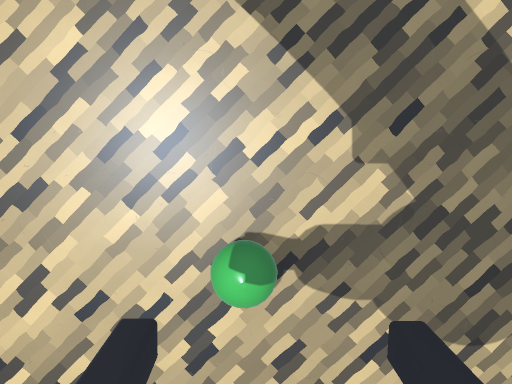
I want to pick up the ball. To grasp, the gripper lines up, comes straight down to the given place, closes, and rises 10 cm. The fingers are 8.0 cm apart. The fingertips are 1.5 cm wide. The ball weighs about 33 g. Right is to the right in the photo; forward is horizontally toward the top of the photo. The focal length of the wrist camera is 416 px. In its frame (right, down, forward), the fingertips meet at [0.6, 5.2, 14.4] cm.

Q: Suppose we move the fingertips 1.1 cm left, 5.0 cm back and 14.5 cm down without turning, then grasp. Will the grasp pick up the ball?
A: No.
